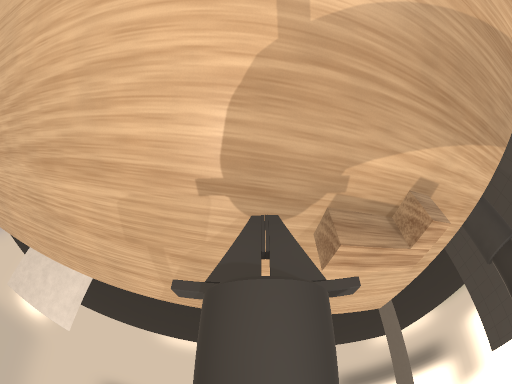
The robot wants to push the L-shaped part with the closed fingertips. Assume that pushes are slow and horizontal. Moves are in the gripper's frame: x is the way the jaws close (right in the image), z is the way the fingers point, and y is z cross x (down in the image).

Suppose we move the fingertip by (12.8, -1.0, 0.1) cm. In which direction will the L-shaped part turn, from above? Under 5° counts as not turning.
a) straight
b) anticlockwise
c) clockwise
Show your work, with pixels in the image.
The push goes from (264, 219) to (431, 200).
In the image, it goes mostly right.
The center of mass is at (387, 238). Projected to the push's height, it's at (384, 233).
The push's line passes above the center of mass.
Pushing right, above the center of mass, turns it clockwise.
Answer: c
